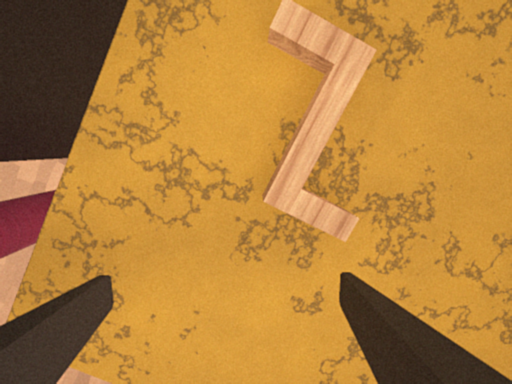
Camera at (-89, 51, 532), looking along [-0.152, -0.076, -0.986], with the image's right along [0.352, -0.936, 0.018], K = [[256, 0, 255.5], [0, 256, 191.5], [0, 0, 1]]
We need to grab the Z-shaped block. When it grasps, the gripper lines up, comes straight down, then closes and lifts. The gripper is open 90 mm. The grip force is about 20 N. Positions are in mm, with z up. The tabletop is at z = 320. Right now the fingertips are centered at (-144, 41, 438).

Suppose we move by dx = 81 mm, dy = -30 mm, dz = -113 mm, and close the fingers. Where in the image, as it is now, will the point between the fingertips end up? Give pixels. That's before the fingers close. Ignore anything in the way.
(310, 134)

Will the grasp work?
Yes.

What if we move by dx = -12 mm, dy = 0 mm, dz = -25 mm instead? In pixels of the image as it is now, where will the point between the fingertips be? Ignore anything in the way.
(223, 282)

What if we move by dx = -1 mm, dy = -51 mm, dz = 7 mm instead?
(349, 341)

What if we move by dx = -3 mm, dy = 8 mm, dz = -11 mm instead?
(209, 274)
